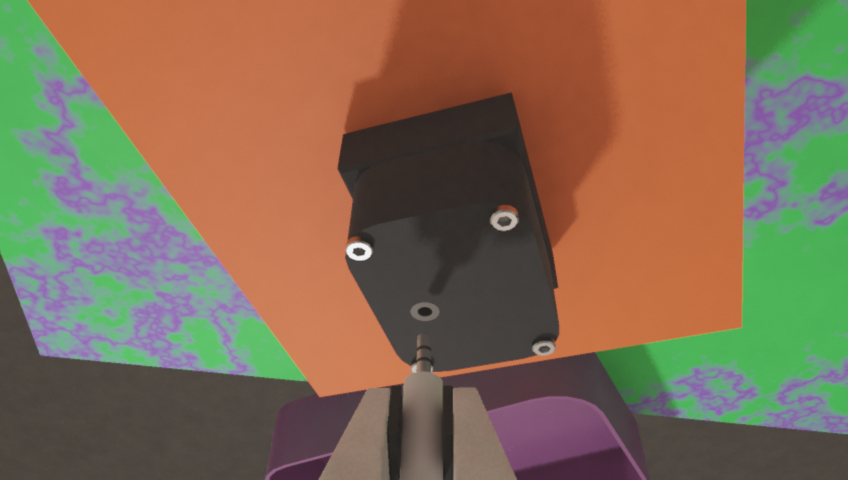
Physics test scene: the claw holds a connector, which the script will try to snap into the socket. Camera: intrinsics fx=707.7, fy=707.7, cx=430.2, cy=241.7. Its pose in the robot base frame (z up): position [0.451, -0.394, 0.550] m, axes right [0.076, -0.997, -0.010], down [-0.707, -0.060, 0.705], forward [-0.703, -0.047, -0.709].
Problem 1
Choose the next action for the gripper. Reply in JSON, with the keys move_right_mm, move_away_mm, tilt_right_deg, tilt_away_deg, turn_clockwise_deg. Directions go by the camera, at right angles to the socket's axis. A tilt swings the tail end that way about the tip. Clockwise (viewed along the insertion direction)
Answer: {"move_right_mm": 0.1, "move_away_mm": 0.0, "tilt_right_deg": 0, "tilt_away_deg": 0, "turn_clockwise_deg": 0}
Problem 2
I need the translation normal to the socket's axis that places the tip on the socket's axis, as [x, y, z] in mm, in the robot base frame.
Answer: [0.0, -0.1, 0.0]
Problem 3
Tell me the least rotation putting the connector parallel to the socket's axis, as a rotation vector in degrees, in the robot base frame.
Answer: [0, 0, 0]
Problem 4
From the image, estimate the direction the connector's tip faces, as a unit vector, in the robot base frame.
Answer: [0.00, 0.00, -1.00]
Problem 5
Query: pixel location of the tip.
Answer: (424, 336)
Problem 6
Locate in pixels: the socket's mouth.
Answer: (424, 311)
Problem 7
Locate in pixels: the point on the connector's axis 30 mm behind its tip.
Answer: (422, 443)
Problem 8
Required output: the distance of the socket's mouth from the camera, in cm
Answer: 18.6 cm
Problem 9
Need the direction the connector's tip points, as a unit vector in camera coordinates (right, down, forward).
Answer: [0.01, -0.71, 0.71]
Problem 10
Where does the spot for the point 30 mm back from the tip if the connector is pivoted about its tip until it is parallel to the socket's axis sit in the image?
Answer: (422, 443)
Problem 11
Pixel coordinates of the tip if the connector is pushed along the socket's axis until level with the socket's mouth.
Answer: (424, 311)
